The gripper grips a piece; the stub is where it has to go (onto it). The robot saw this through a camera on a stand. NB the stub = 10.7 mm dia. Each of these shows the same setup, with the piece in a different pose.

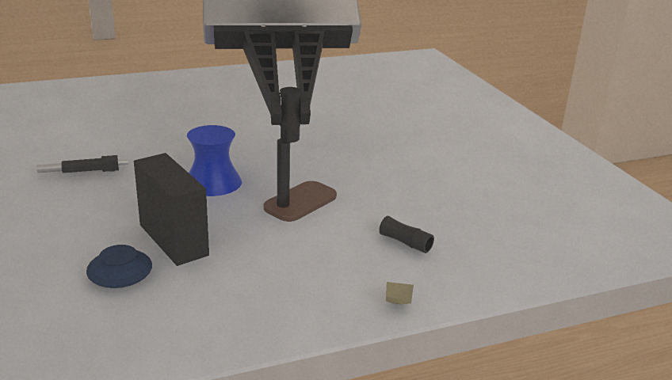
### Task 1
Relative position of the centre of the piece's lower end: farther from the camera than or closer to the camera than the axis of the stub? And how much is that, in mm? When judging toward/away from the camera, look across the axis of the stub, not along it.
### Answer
farther, 3.7 mm

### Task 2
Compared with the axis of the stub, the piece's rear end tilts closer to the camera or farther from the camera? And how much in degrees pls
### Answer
0°
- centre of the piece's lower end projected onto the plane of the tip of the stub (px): [290, 139]

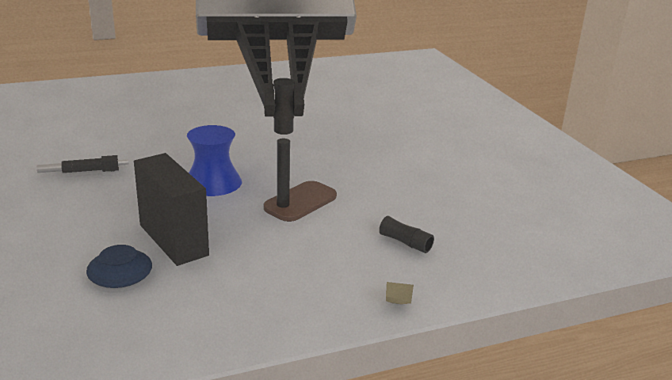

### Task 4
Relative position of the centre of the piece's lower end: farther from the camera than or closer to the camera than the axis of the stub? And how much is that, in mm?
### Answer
0.0 mm

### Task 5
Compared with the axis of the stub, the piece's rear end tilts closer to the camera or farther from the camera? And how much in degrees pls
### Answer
0°
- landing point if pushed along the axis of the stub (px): [283, 141]

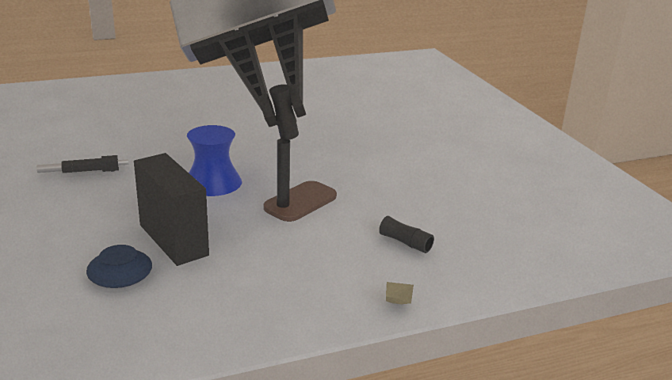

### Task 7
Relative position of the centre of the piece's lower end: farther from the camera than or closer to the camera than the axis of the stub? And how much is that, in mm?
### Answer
farther, 5.2 mm

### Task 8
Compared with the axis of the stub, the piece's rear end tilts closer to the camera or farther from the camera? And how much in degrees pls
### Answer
closer, 2°
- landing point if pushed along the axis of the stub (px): [289, 138]
